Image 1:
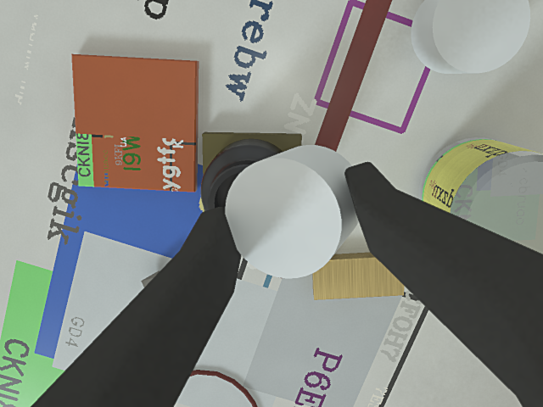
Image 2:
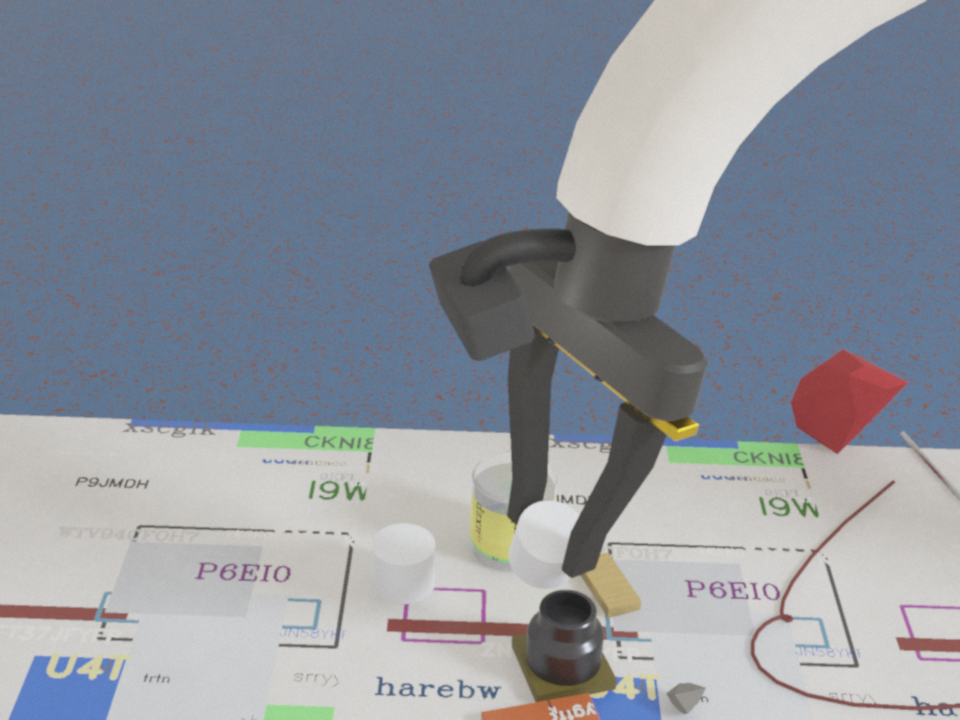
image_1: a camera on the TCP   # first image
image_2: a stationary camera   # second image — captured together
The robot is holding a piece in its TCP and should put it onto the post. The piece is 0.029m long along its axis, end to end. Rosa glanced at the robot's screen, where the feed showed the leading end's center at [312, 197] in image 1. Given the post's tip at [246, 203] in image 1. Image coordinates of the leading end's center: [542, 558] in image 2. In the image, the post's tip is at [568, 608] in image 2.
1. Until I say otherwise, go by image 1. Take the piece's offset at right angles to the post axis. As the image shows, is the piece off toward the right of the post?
Yes
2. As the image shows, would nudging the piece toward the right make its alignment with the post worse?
Yes
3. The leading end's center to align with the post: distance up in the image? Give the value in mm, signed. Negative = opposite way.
-6.6
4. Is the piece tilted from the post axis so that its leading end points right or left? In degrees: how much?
right, 22°
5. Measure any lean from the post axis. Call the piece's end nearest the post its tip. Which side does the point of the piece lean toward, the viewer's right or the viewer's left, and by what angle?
The viewer's right, 22°
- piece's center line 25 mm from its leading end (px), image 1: [285, 216]
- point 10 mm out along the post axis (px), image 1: [245, 211]
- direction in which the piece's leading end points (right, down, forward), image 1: [0.38, -0.24, 0.89]
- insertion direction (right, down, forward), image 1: [0.01, -0.26, 0.97]
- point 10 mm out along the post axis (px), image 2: [569, 593]
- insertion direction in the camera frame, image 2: [-0.03, 0.84, 0.54]
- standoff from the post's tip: 15.5 mm
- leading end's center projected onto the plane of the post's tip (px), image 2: [540, 581]
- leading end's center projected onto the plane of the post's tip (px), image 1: [309, 186]
